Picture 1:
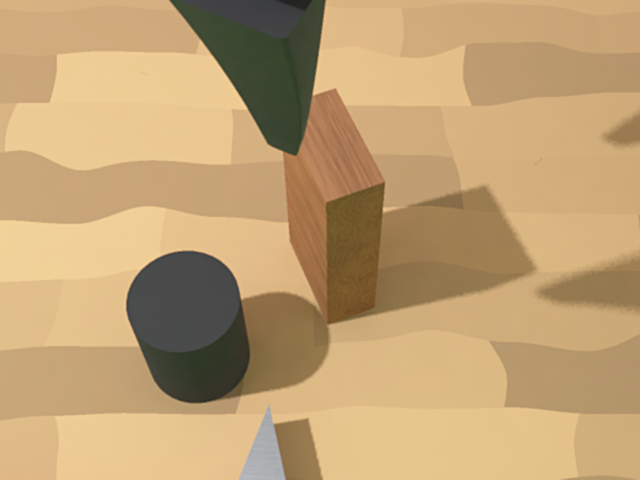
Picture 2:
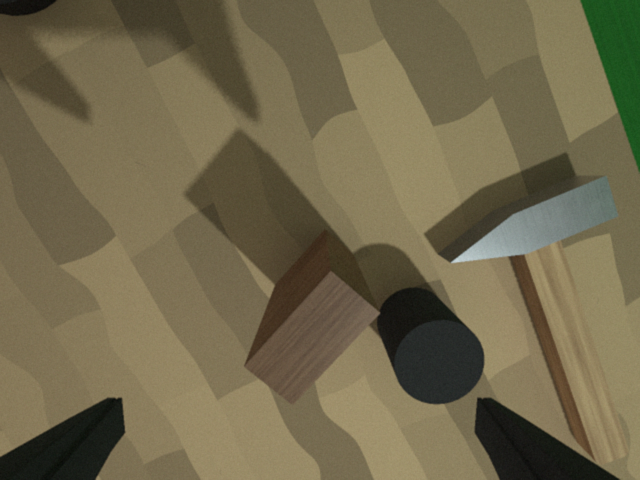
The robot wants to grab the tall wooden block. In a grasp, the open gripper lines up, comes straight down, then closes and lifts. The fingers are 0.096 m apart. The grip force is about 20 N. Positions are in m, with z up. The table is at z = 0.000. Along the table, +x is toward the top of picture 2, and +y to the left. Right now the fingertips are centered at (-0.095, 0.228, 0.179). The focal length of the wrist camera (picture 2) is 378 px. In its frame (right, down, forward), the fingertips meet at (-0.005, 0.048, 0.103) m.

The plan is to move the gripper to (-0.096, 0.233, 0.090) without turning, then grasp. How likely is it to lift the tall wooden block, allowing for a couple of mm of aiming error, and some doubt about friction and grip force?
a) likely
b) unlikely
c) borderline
a
